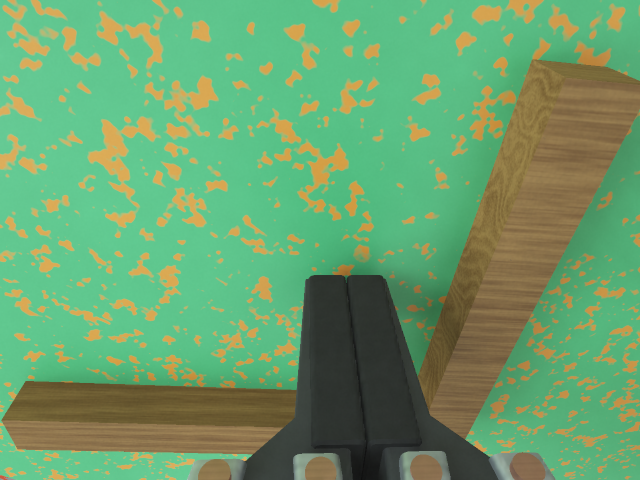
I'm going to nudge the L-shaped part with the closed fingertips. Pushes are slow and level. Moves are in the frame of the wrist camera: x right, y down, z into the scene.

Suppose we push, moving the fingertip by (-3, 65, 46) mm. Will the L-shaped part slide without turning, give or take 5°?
Yes

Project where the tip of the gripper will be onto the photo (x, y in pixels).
(328, 472)

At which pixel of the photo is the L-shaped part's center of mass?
(340, 371)

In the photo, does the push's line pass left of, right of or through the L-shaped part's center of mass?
Through it
